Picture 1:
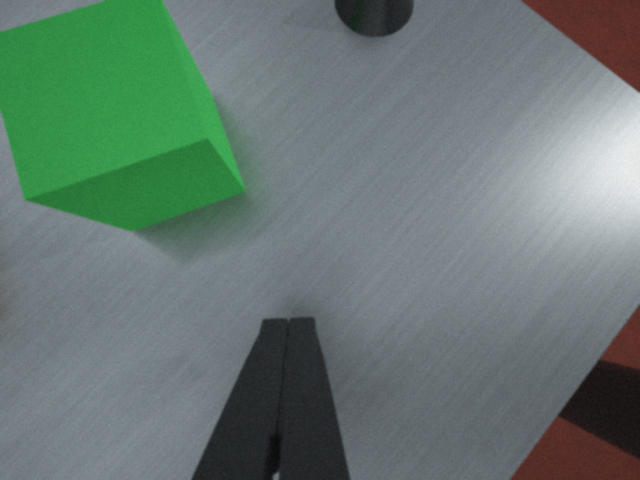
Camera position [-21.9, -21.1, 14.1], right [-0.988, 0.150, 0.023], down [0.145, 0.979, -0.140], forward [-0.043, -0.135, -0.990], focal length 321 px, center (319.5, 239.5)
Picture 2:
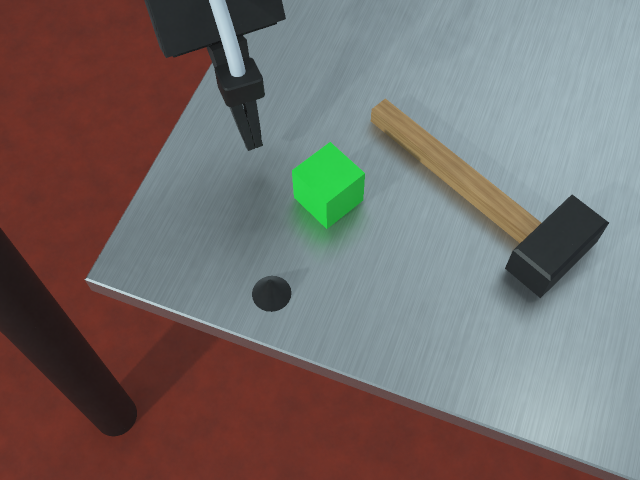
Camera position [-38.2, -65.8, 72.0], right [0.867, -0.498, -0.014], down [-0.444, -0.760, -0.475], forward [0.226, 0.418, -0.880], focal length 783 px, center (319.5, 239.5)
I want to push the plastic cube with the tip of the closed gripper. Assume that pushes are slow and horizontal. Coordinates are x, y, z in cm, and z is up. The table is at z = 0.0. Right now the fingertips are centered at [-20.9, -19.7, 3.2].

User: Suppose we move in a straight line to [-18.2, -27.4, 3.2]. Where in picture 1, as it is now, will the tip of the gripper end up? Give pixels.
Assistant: [183, 123]

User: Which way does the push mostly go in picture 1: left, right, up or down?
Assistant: up

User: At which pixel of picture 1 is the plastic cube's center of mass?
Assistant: [140, 130]

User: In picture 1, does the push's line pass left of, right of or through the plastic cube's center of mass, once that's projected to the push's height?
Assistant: Right of it

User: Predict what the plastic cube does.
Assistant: It slides, and turns counterclockwise by about 20° (seen from above).

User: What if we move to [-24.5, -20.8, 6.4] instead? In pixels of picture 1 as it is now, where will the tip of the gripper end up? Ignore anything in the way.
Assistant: [424, 279]

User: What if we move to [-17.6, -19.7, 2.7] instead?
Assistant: [194, 345]

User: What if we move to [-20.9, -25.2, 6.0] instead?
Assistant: [252, 134]

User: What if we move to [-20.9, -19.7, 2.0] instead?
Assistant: [291, 328]
